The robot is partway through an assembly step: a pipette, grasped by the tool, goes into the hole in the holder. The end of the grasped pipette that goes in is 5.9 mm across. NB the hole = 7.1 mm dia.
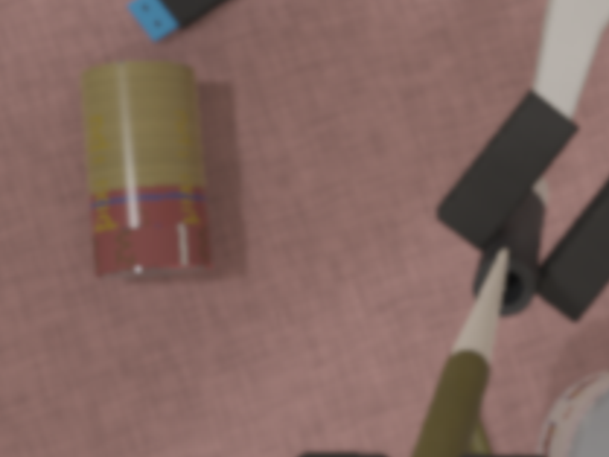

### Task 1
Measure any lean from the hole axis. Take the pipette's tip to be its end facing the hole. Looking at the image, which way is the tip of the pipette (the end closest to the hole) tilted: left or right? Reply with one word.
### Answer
right
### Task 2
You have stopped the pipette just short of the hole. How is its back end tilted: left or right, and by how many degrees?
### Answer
Left, 2°
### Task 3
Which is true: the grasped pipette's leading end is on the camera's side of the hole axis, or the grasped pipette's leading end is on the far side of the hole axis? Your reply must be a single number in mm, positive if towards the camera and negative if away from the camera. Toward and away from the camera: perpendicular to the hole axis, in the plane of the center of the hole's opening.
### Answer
+6.6
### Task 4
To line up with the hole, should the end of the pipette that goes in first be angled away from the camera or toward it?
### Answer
away
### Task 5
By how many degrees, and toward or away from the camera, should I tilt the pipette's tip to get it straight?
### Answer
2 degrees, away from the camera.
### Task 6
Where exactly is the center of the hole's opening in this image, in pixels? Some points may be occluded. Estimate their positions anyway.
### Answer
(503, 287)
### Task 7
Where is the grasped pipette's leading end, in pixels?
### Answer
(504, 252)
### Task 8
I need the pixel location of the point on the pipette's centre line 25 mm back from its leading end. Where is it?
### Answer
(487, 307)
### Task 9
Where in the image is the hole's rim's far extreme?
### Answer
(499, 306)
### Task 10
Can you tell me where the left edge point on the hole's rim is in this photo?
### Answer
(484, 283)
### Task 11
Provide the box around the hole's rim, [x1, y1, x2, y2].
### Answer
[483, 268, 524, 306]
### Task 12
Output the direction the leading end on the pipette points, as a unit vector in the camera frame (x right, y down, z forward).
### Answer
[0.02, -0.31, 0.95]
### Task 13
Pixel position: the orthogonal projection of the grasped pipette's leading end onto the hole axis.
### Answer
(503, 289)
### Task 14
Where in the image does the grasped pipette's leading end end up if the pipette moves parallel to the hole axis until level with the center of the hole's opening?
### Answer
(504, 251)
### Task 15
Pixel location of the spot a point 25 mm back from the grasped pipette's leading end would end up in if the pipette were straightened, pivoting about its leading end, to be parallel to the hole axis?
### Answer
(493, 302)
